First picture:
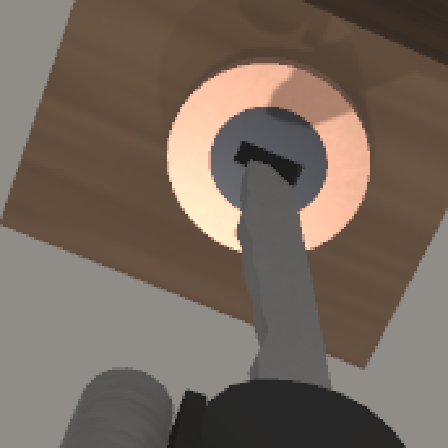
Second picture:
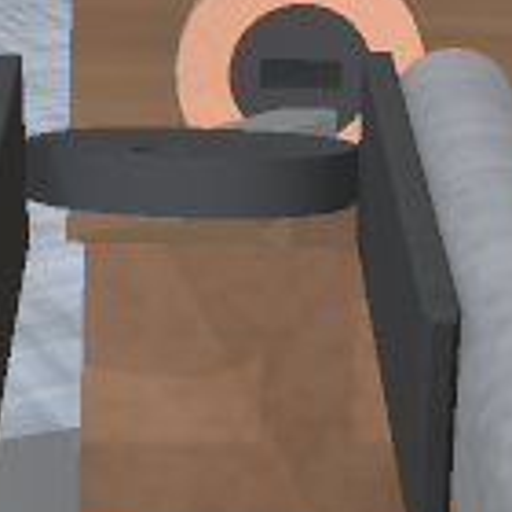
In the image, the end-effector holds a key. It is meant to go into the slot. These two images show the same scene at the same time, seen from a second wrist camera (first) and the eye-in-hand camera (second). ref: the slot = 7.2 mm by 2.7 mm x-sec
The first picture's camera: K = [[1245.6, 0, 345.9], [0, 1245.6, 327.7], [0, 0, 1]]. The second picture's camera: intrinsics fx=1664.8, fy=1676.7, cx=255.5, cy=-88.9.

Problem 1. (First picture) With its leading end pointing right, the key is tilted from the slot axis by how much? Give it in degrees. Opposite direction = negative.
-14
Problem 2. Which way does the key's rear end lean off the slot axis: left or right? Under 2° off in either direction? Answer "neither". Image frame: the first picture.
Right
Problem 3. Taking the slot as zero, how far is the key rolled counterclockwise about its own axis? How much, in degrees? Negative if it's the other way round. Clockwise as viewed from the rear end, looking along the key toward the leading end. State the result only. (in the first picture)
2
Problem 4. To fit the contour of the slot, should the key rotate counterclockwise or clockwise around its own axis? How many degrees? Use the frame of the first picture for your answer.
Clockwise, 2°
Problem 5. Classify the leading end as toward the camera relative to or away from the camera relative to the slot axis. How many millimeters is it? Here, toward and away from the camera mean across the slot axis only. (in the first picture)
Toward, 2 mm
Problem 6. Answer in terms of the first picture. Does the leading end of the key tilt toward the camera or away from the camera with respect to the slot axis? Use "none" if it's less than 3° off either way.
Toward
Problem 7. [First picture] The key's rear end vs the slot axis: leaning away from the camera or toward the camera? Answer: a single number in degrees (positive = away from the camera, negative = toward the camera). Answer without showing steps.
17
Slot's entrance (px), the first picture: (268, 163)
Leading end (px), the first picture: (255, 170)
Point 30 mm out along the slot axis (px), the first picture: (242, 281)
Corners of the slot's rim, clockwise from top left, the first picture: (242, 139), (304, 165), (294, 186), (233, 161)
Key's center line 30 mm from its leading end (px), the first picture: (291, 394)
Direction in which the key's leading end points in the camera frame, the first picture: [-0.15, -0.72, 0.67]
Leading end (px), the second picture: (324, 123)
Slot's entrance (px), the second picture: (301, 74)
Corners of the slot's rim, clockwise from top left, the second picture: (260, 58), (342, 60), (341, 89), (259, 87)
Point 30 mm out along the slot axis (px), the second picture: (330, 200)
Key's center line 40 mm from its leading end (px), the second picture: (192, 168)
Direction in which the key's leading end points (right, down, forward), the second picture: [0.24, 0.05, 0.97]
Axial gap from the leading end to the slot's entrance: 8 mm
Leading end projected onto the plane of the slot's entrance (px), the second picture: (316, 92)
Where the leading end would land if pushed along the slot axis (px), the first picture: (261, 144)
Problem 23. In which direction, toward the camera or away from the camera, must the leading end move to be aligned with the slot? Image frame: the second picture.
Toward
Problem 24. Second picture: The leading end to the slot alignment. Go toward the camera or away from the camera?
Toward
